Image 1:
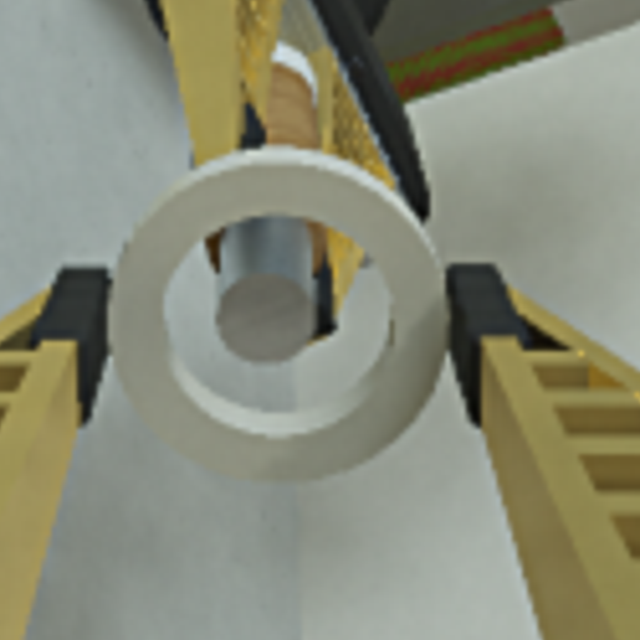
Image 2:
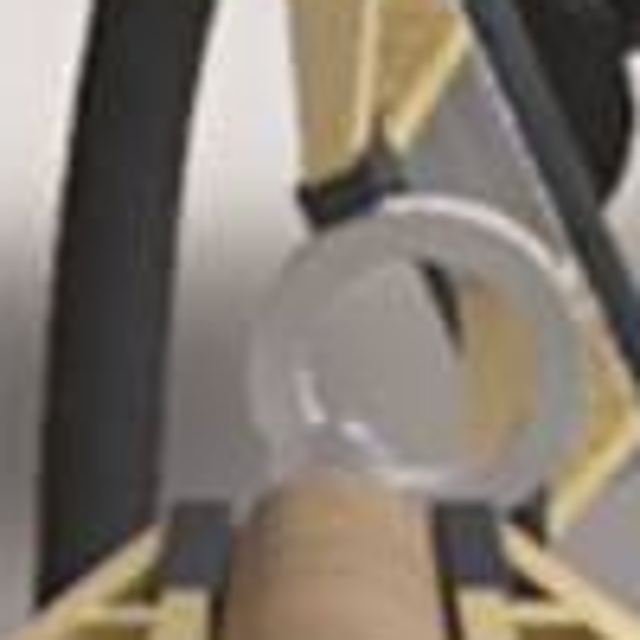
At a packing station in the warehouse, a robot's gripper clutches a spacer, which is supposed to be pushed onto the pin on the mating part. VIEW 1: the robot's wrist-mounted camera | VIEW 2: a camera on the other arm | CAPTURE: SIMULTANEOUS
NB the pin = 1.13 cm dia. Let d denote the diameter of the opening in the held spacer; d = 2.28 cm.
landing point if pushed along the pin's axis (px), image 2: (427, 422)
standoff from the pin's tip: 18.6 mm
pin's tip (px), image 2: (331, 481)
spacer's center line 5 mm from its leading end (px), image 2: (418, 362)
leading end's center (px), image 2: (418, 374)
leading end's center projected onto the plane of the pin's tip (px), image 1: (276, 236)
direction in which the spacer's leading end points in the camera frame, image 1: [0.05, -0.24, 0.97]
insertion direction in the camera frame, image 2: [-0.02, 0.20, -0.98]
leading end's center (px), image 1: (277, 307)
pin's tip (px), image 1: (265, 319)
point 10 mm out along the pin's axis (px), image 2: (331, 452)
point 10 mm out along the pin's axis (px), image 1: (265, 359)
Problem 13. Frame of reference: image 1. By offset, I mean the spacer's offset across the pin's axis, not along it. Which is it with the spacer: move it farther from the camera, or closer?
Move it farther from the camera, 10.0 mm.
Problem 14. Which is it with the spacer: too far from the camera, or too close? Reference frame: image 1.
Too close to the camera, 10.0 mm.
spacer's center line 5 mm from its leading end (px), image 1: (277, 326)
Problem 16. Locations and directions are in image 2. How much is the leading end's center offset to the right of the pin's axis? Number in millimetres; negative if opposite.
8.9
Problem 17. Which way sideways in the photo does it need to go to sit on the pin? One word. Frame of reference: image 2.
left
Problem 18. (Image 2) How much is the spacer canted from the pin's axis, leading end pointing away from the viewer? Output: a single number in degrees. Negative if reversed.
1
